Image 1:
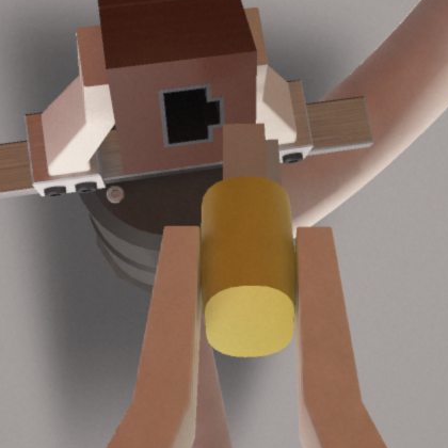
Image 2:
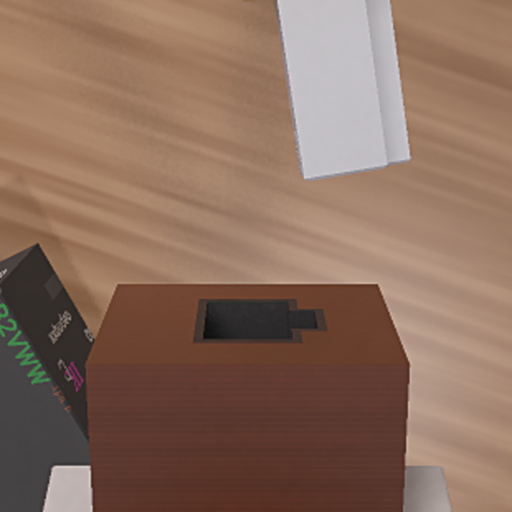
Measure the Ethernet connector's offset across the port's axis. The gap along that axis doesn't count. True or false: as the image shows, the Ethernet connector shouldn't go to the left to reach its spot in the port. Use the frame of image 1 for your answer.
False
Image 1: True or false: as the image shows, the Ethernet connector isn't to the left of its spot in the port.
True
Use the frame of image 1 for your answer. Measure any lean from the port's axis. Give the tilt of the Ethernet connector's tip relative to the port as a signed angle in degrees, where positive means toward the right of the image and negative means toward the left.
+8°
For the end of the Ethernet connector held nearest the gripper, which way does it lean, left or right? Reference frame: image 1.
left
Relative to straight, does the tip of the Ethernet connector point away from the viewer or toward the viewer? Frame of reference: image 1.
away
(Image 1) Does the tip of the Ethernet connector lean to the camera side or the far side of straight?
It leans to the far side, by 8°.
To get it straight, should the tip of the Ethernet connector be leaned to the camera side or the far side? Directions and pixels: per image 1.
Lean it 8° to the camera side.
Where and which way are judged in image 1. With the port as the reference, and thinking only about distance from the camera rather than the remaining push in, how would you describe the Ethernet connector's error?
Closer to the camera than the target
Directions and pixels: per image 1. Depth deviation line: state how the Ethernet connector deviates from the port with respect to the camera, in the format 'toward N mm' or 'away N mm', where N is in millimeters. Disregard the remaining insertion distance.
toward 1.2 mm
